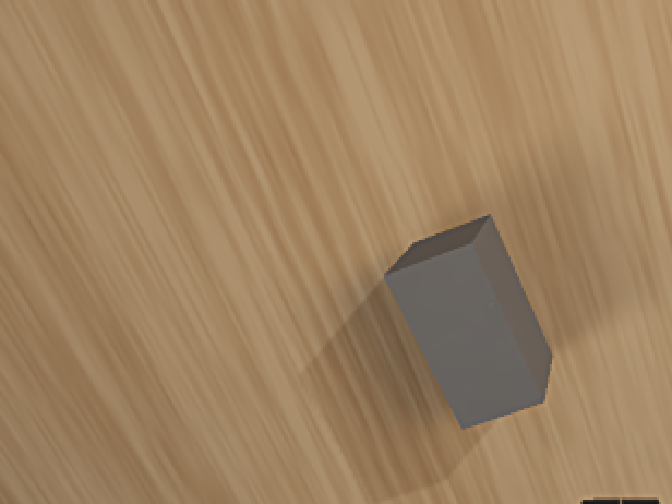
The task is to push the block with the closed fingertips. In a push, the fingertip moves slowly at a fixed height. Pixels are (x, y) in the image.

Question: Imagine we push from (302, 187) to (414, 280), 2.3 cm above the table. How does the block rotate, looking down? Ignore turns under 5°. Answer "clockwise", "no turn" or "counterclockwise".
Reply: no turn
